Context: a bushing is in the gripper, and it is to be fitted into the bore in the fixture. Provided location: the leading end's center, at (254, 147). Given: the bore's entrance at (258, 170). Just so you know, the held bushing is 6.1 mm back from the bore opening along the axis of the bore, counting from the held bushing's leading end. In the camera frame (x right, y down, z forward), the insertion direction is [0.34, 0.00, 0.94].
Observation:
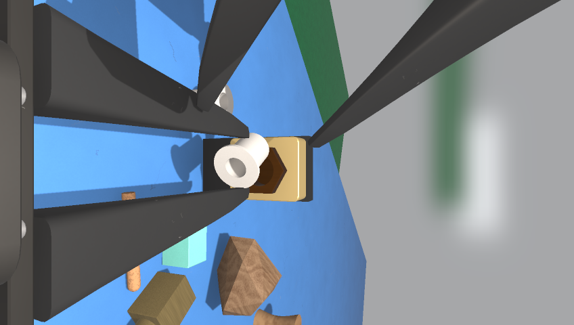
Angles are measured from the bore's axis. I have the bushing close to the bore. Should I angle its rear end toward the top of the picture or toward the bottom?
Top

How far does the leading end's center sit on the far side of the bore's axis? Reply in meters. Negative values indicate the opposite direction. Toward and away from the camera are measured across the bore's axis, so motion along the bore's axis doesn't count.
0.0010

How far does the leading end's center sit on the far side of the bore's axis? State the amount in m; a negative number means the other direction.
0.0010

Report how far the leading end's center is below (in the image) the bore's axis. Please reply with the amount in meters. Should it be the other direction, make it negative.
-0.0151

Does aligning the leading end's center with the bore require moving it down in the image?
Yes
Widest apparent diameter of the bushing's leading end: 32 px
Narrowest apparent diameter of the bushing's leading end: 26 px
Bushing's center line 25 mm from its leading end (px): (238, 165)
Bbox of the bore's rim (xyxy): [245, 154, 273, 185]
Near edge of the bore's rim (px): (273, 170)
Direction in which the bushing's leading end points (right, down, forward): [0.29, -0.46, 0.84]
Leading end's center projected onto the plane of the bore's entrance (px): (258, 147)
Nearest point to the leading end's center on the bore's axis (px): (255, 170)
